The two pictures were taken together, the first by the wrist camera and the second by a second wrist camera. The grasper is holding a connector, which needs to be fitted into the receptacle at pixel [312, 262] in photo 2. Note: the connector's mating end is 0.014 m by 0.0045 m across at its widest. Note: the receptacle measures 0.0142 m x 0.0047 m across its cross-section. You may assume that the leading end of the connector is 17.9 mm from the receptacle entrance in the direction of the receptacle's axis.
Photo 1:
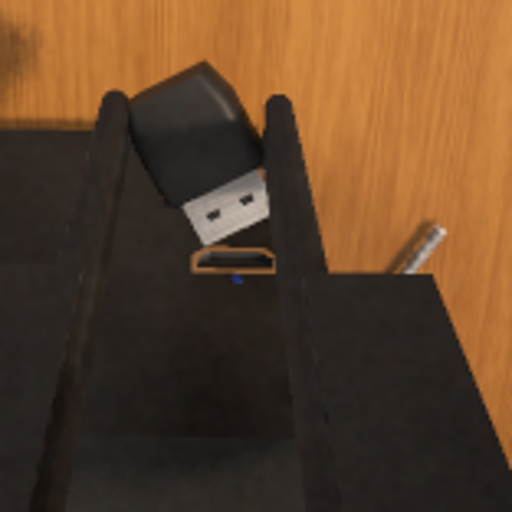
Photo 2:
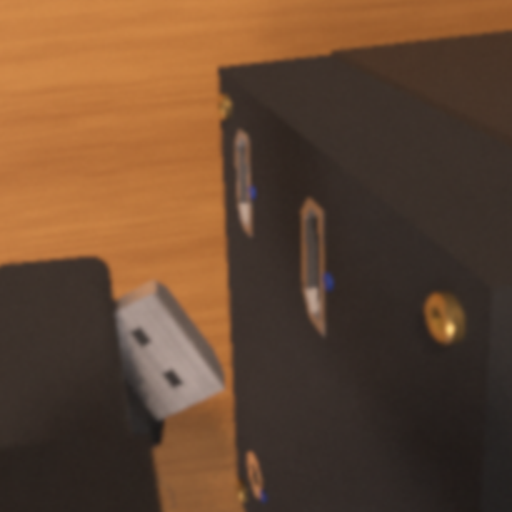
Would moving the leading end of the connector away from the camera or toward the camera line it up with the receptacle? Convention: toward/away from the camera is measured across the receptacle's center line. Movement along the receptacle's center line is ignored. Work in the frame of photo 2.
away
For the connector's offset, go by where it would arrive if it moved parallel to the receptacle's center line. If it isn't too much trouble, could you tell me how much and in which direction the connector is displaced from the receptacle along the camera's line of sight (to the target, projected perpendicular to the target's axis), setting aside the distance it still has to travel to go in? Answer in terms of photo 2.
10.4 mm toward the camera
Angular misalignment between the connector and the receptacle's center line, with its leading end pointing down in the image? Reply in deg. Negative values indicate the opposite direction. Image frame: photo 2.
-19
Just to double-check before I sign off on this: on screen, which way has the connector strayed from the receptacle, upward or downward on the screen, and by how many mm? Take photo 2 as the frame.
Downward, 5.7 mm
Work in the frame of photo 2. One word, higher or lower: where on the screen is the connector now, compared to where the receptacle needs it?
lower
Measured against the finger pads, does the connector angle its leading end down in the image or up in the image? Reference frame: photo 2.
up
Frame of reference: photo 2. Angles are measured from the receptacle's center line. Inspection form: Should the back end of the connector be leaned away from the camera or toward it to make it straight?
The back end should be leaned 27° toward the camera.
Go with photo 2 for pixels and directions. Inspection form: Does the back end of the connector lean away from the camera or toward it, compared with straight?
The back end leans 27° away from the camera.
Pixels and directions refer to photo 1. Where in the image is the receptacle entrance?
(235, 260)
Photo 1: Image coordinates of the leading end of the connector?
(242, 223)
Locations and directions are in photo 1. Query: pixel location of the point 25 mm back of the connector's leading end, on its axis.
(171, 95)
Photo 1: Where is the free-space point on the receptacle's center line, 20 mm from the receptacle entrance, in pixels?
(240, 170)
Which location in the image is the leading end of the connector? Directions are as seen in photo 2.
(190, 328)
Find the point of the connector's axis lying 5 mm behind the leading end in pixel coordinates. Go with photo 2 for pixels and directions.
(152, 348)
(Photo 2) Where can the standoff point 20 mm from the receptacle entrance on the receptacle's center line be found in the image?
(152, 282)
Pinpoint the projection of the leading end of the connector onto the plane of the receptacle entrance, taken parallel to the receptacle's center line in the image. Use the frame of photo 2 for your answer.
(352, 308)
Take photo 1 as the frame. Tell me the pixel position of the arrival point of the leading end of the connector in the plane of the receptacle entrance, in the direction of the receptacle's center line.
(238, 307)
